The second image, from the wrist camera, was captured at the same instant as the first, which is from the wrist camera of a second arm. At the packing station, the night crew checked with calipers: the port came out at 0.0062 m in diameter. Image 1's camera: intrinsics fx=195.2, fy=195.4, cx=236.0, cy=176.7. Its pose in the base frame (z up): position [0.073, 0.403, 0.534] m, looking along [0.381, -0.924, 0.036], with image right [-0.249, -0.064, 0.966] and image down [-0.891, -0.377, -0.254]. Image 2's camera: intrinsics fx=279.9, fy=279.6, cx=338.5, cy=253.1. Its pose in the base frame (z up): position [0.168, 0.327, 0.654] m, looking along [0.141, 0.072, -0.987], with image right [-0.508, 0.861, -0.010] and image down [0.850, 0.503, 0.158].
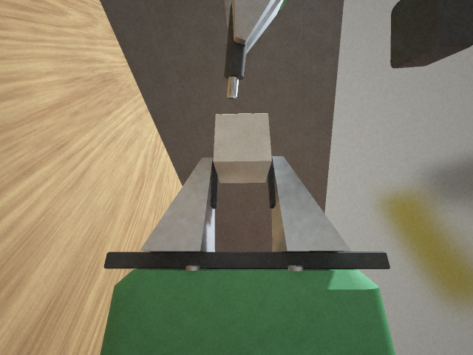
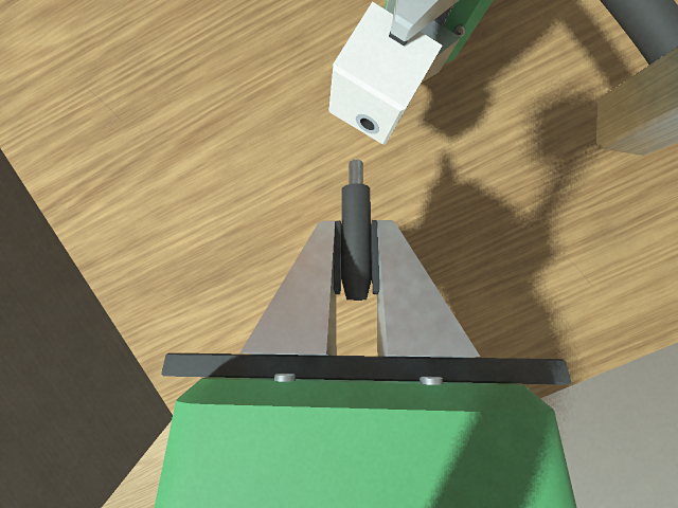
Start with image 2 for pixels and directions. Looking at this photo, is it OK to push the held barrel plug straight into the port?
Not yet. Tilt the held barrel plug's rear end 28° left and 10° to the far side, pivoting on its leading end. Shift the held barrel plug 3.3 mm left. Then guide it straight in.
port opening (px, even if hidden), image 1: (232, 124)
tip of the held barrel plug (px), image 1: (231, 98)
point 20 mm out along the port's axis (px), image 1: (232, 95)
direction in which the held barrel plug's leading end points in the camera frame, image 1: [-0.10, 0.99, 0.12]
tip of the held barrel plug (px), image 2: (355, 161)
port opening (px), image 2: (367, 124)
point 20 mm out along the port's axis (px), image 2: (340, 168)
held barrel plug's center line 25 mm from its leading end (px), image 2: (356, 226)
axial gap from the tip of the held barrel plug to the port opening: 14.6 mm
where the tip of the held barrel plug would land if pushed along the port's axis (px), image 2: (374, 129)
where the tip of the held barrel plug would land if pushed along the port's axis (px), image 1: (231, 120)
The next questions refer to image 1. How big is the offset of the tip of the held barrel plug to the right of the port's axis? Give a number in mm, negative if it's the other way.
-0.6
